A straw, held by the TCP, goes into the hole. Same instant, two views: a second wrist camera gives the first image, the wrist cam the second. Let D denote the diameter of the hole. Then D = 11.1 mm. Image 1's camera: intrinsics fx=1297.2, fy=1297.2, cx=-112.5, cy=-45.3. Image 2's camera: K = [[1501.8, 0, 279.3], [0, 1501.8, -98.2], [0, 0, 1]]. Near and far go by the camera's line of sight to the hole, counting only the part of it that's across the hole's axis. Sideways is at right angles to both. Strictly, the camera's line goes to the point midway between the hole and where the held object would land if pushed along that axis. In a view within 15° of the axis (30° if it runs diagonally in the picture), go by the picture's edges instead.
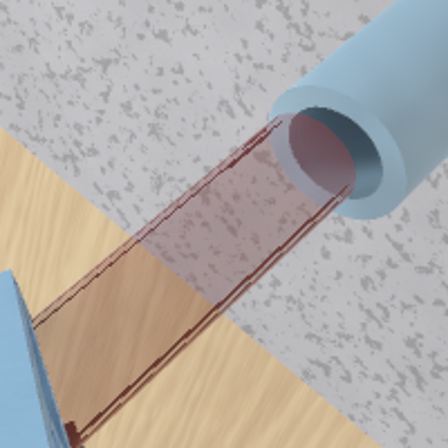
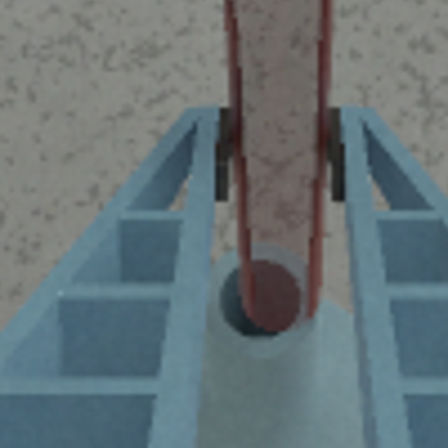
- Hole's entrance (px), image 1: (334,153)
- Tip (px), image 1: (309,158)
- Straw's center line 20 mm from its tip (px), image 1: (188,264)
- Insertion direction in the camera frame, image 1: [0.73, -0.41, 0.54]
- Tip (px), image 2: (280,293)
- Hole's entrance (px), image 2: (260,298)
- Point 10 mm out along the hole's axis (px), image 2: (259,268)
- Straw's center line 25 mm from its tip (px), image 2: (280,207)
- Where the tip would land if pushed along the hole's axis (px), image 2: (280,310)
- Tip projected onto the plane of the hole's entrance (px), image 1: (339,131)

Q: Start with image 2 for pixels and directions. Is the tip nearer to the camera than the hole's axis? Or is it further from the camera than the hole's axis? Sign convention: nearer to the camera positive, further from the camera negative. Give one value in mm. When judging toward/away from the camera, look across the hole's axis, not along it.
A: 2

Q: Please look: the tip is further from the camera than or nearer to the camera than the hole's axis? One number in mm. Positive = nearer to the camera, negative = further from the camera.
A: 2
